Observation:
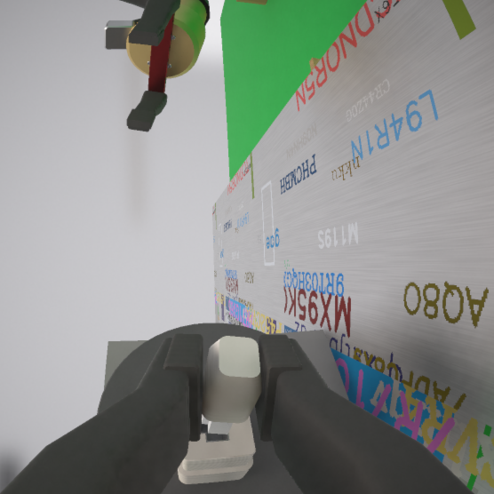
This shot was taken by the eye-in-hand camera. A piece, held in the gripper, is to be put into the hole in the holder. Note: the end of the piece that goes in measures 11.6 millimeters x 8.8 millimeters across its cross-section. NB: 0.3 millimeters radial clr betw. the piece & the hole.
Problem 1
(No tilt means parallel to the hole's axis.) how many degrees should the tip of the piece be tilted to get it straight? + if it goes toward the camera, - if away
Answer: -5°
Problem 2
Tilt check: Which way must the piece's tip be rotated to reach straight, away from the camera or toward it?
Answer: The tip must be rotated 5° away from the camera.
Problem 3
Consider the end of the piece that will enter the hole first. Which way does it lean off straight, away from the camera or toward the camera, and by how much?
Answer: Toward the camera, 5°
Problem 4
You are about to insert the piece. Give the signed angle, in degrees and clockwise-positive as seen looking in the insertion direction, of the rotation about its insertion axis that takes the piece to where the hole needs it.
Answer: -8°
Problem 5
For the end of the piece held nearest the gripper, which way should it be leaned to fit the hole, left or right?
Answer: left
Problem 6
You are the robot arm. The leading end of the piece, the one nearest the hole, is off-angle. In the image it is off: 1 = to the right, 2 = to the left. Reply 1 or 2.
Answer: 2
